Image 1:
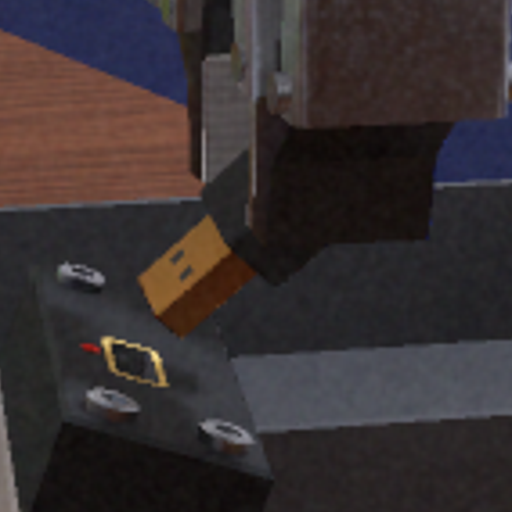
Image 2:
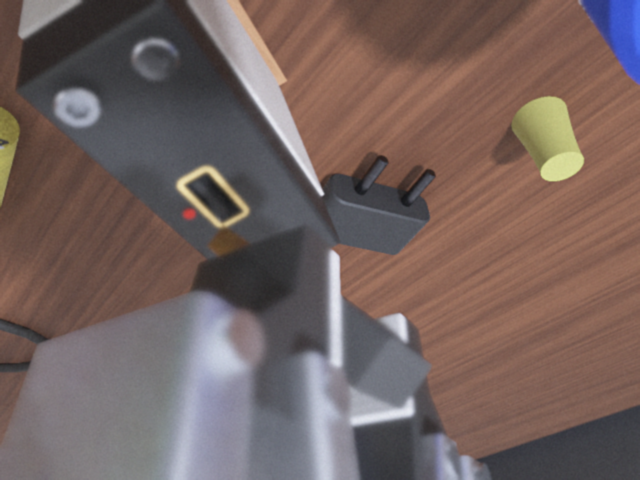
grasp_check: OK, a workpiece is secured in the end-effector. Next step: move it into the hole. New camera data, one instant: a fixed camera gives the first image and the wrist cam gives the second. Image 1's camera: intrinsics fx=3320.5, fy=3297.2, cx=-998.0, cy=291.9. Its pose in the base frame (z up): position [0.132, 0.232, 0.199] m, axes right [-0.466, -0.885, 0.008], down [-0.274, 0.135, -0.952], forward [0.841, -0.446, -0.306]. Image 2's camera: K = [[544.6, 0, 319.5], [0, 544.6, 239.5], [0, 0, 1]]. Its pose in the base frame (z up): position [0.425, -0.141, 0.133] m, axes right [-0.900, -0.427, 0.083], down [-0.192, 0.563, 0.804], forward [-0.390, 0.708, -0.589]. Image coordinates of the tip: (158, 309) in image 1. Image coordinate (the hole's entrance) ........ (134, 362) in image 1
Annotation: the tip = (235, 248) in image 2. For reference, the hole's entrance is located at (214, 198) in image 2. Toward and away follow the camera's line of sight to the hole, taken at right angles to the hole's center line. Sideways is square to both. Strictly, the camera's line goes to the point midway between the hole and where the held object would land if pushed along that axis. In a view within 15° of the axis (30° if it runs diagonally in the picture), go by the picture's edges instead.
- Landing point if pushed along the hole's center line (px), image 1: (134, 373)
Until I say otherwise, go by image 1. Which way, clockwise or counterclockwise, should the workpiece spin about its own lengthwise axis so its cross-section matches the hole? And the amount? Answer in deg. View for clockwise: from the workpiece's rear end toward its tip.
7.7° clockwise
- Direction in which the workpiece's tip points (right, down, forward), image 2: [-0.65, -0.43, 0.62]
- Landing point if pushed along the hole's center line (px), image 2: (227, 214)
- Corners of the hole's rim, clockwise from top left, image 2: (181, 184), (207, 169), (245, 211), (221, 224)
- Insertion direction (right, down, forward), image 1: [-0.21, 0.91, 0.34]
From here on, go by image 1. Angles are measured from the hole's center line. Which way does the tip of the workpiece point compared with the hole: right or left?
Left
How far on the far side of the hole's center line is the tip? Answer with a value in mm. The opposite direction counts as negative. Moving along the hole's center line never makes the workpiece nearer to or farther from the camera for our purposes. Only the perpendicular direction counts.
-4.8
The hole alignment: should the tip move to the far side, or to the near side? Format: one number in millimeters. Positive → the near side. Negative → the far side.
-4.8
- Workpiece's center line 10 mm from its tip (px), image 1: (223, 252)
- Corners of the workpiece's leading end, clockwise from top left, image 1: (136, 278), (162, 301), (181, 341), (154, 317)
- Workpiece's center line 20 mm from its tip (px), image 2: (309, 307)
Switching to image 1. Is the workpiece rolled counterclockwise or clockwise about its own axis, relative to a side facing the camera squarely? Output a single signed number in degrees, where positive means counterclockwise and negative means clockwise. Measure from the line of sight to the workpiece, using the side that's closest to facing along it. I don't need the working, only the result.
24.1
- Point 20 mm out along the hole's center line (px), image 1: (189, 211)
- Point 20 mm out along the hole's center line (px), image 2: (234, 286)
